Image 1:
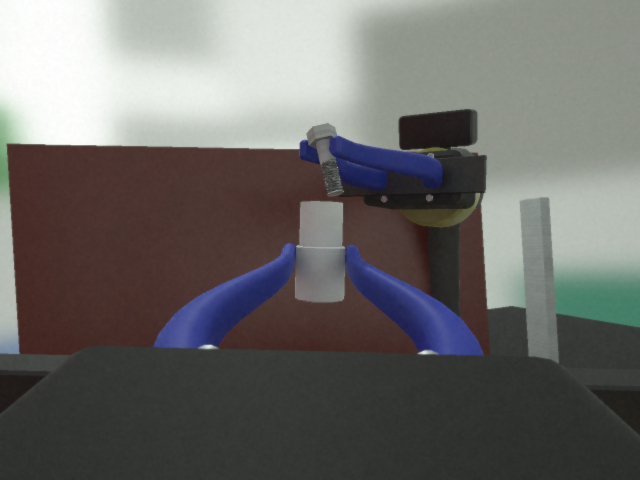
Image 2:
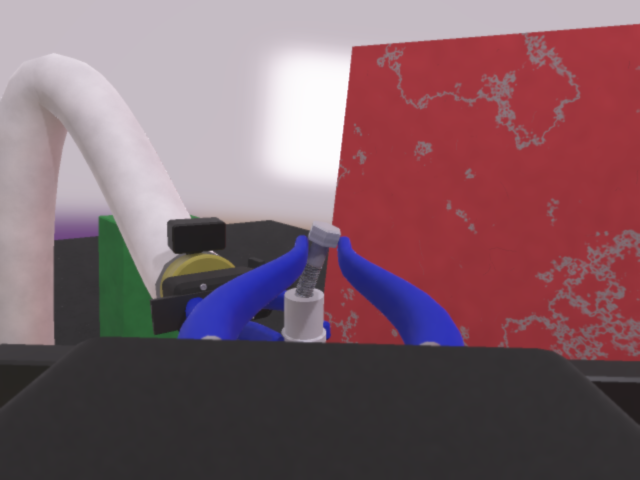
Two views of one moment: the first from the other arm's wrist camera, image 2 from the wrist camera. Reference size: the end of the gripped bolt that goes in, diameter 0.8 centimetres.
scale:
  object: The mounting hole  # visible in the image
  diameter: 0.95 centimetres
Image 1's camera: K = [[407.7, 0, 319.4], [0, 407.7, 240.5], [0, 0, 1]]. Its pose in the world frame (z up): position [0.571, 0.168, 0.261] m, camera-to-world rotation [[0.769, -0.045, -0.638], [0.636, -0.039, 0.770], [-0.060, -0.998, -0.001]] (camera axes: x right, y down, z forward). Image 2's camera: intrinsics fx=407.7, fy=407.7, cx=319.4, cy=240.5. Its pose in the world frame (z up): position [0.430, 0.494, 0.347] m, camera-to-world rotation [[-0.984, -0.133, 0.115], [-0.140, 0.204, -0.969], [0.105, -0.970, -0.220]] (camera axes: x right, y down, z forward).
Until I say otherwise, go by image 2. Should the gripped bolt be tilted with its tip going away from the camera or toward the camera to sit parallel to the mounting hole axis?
toward
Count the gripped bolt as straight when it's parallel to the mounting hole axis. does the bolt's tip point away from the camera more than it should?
yes
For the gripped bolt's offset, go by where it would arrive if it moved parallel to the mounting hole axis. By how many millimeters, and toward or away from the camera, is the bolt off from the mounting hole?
12.3 mm toward the camera.
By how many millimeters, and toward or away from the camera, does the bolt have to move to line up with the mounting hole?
12.3 mm away from the camera.
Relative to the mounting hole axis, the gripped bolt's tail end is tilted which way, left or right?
right
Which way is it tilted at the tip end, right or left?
left
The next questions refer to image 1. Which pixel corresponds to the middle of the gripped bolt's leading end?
[335, 193]
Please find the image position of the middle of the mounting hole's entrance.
[321, 202]
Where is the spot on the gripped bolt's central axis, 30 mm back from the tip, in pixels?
[321, 135]
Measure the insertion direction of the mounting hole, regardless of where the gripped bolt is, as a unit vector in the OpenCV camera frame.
[-0.02, 1.00, 0.02]
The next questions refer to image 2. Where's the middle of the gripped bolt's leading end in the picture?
[303, 293]
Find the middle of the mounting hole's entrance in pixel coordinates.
[304, 294]
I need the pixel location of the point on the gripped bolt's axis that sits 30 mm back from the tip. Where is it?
[324, 233]
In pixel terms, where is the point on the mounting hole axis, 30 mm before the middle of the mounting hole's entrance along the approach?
[305, 234]
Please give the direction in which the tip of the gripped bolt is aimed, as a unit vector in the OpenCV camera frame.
[-0.32, 0.91, 0.26]
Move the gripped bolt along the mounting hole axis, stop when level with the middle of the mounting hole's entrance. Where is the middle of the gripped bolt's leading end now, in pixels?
[303, 304]
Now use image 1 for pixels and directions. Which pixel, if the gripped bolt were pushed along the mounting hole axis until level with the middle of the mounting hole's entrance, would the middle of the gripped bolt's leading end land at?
[335, 204]
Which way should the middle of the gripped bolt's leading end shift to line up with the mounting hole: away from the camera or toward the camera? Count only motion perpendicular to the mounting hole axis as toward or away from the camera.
toward
